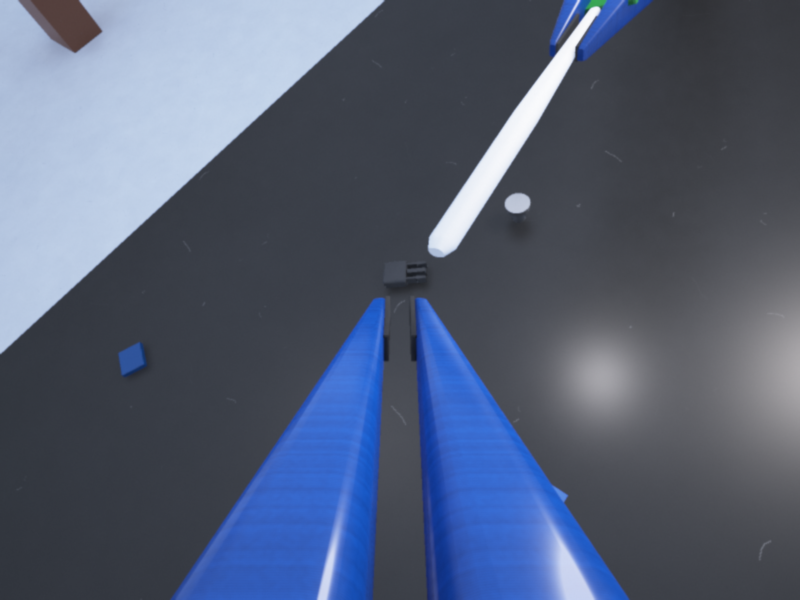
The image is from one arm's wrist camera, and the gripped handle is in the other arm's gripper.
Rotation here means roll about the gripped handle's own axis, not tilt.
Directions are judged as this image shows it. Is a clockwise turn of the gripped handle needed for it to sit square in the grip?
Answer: Yes

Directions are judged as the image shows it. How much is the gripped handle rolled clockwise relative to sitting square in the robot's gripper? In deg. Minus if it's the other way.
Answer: -20.8

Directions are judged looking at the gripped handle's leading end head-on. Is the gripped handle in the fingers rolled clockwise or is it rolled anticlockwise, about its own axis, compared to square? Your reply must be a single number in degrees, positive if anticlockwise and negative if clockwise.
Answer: 20.8
